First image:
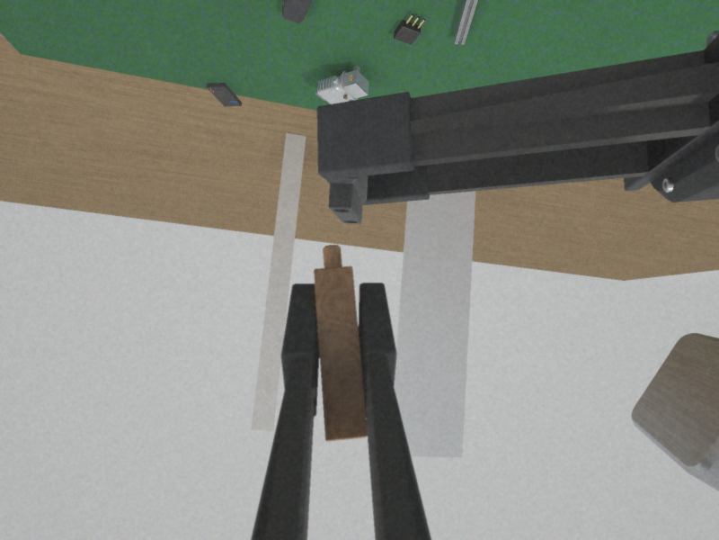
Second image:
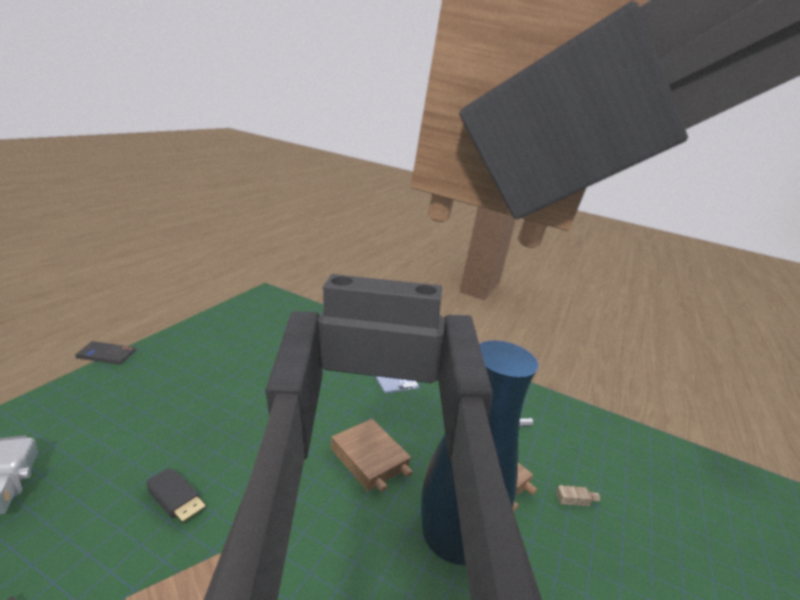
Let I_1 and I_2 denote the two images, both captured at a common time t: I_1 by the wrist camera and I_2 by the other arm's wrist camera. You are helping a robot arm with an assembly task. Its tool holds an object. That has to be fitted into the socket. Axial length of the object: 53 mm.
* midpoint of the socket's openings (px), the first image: x=346, y=216
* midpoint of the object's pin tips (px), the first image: x=332, y=255
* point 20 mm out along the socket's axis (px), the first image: x=343, y=269
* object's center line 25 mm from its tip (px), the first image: x=338, y=333
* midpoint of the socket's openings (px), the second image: x=383, y=285
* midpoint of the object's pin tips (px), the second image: x=482, y=230
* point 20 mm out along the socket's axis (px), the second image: x=386, y=209
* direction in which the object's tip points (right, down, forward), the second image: [-0.14, 0.79, 0.60]
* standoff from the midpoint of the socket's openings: 1.71 cm
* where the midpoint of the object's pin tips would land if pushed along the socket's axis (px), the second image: x=473, y=294
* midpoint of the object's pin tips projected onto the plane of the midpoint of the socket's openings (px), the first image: x=335, y=202
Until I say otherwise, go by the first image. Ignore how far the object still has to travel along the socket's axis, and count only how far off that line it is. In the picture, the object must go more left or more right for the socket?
More right
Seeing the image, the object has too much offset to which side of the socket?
The left
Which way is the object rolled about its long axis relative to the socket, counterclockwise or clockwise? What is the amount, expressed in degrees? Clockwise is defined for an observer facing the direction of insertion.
clockwise, 10°
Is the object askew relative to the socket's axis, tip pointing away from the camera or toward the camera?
away
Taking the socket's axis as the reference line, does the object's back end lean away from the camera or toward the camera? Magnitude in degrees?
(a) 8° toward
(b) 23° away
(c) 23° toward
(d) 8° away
a
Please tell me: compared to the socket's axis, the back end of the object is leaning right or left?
right
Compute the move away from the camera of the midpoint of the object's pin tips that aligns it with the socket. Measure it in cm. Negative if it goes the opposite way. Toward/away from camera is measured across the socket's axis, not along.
+2.28
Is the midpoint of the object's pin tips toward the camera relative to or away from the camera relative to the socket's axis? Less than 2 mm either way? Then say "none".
toward
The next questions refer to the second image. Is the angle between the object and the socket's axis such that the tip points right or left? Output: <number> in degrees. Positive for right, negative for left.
-6
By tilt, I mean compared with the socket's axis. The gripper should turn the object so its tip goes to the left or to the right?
So the tip goes to the right.
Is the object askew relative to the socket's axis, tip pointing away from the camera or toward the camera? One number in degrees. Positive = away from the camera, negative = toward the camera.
+9
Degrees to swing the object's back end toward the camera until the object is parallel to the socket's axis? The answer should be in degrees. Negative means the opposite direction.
-9
